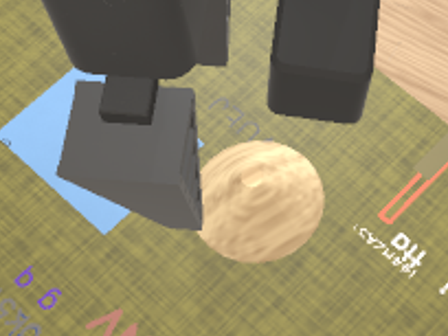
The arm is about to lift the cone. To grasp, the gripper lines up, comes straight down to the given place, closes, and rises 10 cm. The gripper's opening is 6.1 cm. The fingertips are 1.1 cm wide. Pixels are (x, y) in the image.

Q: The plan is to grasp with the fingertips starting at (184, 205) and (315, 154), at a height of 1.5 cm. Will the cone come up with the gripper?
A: No.
